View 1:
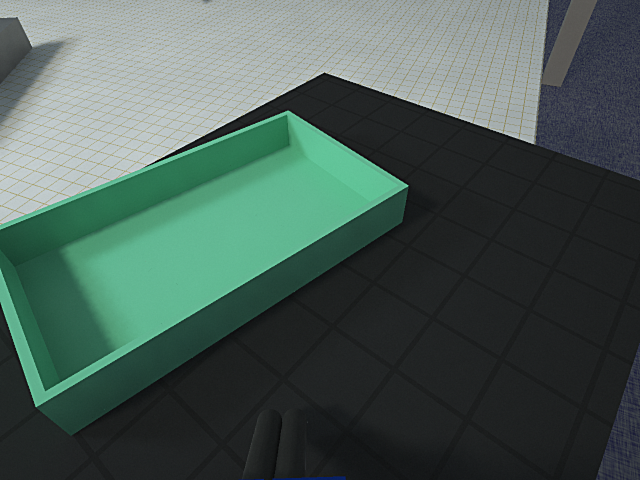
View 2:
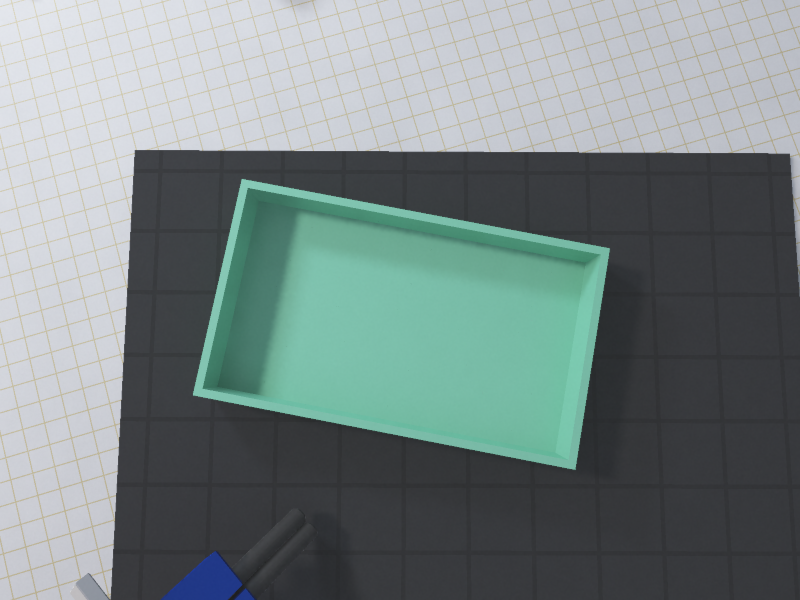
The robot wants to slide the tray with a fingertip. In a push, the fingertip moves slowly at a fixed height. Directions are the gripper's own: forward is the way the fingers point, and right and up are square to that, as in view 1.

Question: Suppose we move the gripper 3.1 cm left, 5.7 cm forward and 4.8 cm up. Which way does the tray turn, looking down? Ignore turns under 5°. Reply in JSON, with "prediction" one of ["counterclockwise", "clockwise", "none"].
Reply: {"prediction": "none"}

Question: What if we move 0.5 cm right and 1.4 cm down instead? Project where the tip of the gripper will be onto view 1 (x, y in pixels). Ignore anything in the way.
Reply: (296, 454)

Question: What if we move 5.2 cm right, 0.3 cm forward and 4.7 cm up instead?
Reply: (419, 289)

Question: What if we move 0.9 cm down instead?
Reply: (283, 442)

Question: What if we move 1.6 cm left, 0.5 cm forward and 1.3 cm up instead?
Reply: (240, 380)

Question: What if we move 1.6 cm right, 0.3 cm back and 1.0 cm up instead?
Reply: (325, 395)
